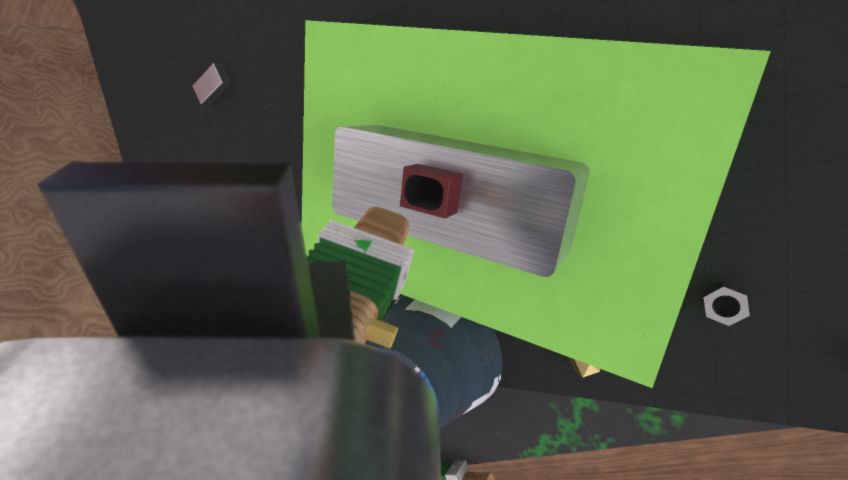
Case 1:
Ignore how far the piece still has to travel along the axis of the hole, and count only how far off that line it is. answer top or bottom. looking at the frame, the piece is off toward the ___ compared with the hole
bottom
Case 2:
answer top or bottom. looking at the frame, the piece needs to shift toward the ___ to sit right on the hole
top
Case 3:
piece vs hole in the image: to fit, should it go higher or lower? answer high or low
high
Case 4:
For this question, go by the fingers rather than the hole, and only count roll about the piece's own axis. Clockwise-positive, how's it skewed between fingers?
+12°
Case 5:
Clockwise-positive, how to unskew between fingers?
-12°
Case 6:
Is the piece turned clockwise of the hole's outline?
Yes.
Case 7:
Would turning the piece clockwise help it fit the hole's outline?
No.
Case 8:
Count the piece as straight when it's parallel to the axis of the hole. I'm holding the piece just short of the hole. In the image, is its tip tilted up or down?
Up
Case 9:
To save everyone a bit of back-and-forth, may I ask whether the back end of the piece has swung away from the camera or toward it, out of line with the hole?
Toward
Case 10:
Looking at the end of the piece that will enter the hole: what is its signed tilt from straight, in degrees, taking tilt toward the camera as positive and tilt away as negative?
-6°
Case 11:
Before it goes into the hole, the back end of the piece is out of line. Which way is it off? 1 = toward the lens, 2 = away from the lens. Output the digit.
1
